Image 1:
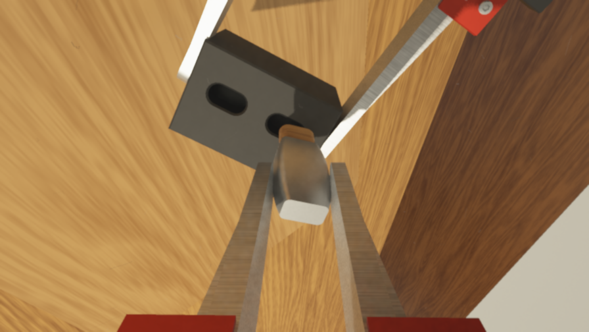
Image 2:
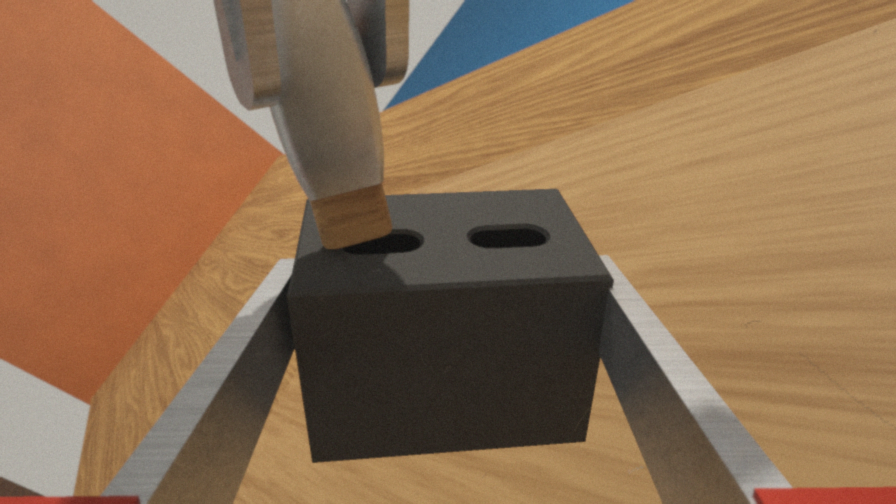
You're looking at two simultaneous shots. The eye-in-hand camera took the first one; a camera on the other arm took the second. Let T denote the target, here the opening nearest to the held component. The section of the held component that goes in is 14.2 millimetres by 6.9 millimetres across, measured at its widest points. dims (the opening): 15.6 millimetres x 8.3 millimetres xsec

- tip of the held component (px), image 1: [296, 133]
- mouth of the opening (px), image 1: [285, 128]
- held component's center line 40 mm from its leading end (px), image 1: [302, 201]
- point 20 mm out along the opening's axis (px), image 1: [282, 146]
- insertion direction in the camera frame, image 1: [0.03, -0.40, 0.91]
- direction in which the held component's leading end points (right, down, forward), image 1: [-0.05, -0.61, 0.79]
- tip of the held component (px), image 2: [358, 237]
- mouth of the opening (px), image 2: [381, 241]
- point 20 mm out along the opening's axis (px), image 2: [376, 146]
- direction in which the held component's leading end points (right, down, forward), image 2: [0.19, 0.91, 0.36]
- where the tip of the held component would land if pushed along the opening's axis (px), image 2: [358, 244]
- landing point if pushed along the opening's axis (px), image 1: [296, 132]

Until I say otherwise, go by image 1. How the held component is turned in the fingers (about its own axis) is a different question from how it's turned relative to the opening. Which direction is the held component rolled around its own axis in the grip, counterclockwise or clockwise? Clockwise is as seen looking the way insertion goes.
clockwise

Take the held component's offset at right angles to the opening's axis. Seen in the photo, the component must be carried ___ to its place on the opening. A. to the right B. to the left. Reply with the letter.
B

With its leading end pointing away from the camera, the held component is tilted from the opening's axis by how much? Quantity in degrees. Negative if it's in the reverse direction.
-14

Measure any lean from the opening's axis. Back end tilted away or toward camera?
away

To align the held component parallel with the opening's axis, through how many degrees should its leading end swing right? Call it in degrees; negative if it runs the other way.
6

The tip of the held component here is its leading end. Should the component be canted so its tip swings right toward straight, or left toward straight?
Right

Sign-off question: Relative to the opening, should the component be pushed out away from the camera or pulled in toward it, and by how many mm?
In toward the camera, 0.9 mm

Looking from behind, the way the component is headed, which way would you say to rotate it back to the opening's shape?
Clockwise.

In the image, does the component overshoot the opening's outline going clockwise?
No.

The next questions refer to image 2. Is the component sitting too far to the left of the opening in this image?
Yes

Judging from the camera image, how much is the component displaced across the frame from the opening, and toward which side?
4.5 mm toward the left
